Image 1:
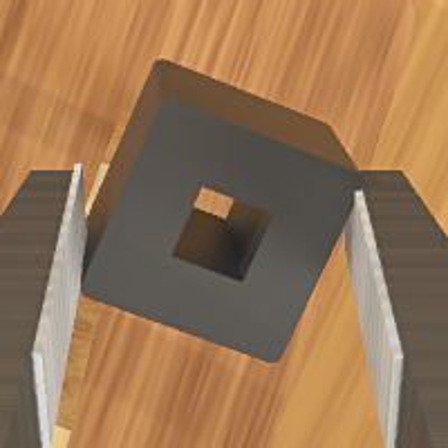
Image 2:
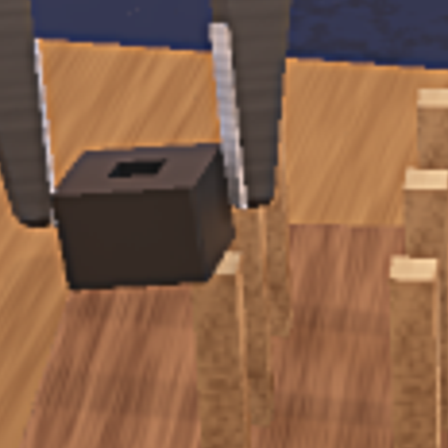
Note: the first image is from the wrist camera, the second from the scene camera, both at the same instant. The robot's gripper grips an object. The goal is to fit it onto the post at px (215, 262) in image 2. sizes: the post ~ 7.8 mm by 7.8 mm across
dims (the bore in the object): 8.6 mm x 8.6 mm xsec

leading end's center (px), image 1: (207,177)
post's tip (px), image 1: (119,201)
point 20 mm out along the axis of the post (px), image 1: (109,241)
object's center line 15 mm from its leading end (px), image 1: (220,228)
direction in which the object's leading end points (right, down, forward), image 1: [-0.07, -0.18, 0.98]
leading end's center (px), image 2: (153,263)
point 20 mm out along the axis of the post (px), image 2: (209,157)
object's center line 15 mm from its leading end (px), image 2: (139,178)
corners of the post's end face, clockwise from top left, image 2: (195,250), (241,252), (235,273), (190,272)
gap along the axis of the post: 3.4 mm
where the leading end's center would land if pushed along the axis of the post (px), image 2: (154,280)
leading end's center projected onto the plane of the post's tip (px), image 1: (207,171)
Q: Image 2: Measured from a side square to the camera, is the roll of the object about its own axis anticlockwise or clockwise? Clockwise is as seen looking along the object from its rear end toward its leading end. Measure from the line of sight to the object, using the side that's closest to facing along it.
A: clockwise
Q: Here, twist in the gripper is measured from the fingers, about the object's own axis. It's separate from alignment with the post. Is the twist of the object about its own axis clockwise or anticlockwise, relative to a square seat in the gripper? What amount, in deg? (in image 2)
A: clockwise, 24°
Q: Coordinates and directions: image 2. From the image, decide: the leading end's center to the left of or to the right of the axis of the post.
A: left
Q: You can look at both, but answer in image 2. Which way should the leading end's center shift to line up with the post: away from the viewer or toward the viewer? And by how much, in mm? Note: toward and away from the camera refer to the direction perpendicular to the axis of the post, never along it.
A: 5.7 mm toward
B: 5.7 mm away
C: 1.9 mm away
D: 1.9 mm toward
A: B
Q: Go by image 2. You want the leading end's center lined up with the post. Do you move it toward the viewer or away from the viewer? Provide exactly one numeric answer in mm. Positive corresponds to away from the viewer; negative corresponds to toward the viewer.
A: 5.7
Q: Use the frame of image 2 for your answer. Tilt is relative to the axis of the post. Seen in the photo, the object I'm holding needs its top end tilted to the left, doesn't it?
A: No
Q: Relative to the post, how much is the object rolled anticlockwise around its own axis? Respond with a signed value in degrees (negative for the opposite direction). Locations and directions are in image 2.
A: -4
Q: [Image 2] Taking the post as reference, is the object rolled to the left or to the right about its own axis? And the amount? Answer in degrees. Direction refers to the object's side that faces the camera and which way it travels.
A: left, 4°
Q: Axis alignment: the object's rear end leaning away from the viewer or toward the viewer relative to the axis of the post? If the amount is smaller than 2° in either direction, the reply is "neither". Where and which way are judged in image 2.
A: away
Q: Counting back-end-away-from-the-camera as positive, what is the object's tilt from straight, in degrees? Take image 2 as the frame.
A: 10 degrees
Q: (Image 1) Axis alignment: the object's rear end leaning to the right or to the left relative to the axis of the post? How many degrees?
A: right, 4°
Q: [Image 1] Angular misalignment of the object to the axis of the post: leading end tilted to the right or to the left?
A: left
